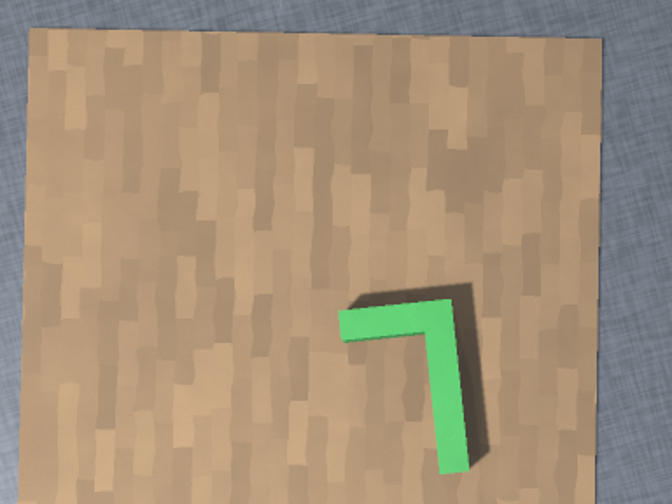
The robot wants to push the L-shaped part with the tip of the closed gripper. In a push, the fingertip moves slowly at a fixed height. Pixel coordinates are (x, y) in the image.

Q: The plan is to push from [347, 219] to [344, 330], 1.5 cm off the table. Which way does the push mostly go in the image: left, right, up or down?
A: down

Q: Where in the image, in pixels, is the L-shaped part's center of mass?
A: [425, 366]

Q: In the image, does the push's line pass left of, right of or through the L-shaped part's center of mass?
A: Left of it

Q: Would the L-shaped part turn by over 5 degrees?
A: Yes.
